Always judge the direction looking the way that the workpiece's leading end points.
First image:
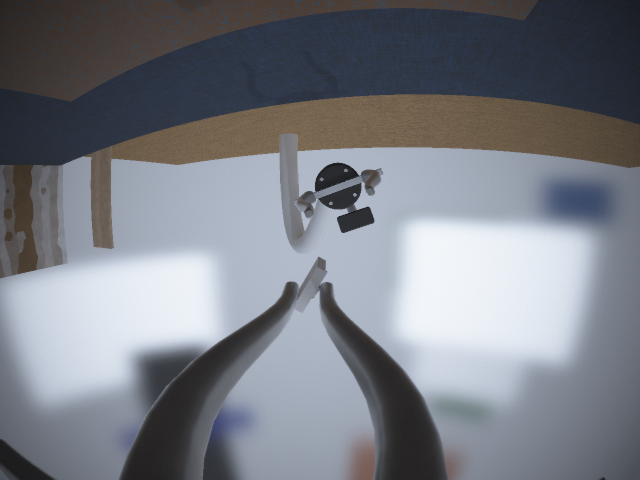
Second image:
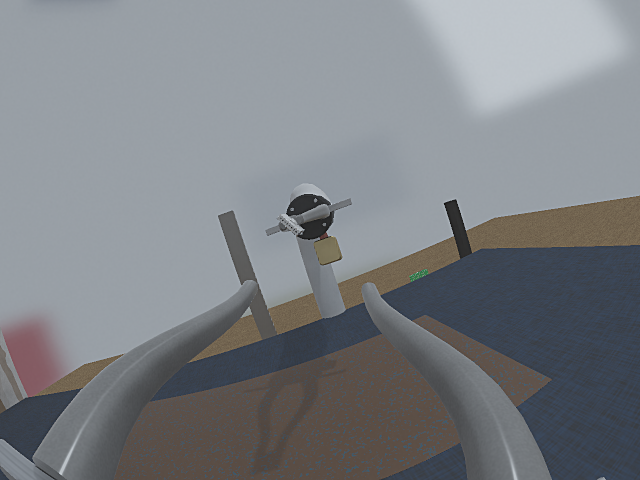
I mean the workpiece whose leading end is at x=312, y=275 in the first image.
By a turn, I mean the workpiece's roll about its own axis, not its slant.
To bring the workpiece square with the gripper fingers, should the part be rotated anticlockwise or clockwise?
anticlockwise
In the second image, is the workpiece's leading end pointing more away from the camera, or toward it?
toward
